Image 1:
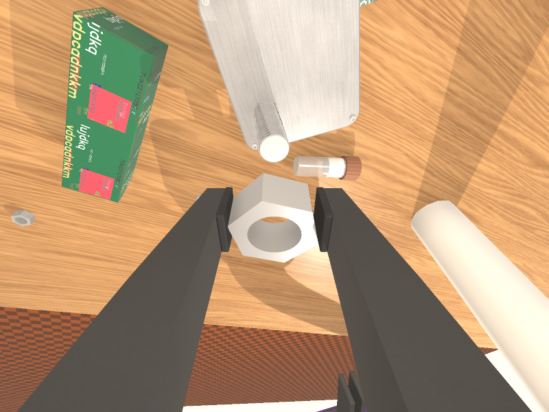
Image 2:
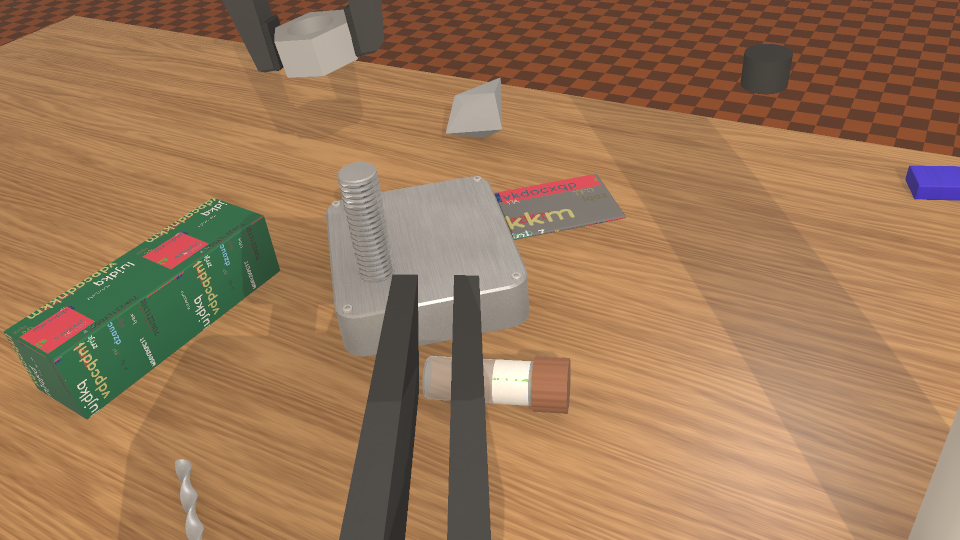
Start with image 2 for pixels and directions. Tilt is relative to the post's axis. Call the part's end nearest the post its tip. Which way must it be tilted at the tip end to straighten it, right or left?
left
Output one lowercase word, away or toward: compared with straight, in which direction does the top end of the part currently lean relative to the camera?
away
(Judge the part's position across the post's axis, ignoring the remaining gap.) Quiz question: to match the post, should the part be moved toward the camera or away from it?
Toward it
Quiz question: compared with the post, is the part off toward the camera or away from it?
Away from it
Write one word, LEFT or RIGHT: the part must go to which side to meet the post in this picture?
RIGHT
